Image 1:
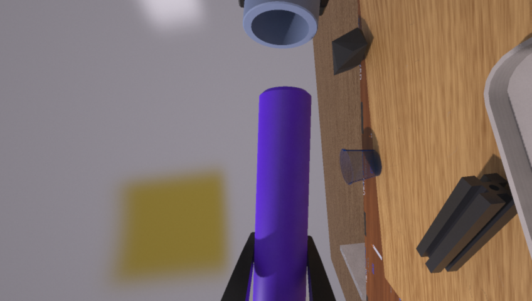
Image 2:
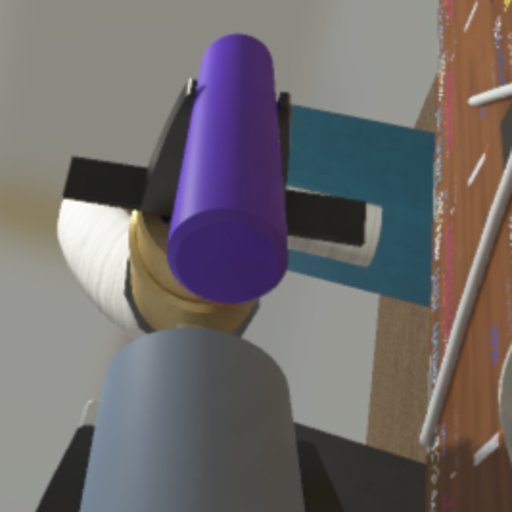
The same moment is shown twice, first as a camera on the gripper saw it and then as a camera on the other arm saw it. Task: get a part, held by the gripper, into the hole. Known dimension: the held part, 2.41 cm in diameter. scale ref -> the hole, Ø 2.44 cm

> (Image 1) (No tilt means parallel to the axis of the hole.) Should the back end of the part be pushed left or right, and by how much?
Left, 3.2°
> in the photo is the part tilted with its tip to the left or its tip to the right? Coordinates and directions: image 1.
left
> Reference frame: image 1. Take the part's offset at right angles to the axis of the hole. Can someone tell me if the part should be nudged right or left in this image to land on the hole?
It should be nudged left.
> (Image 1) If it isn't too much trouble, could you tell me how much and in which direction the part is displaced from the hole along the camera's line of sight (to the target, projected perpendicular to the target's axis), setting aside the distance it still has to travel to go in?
9 mm away from the camera
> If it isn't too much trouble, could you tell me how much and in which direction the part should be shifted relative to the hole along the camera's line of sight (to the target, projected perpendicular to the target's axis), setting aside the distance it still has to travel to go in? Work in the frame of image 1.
9 mm toward the camera
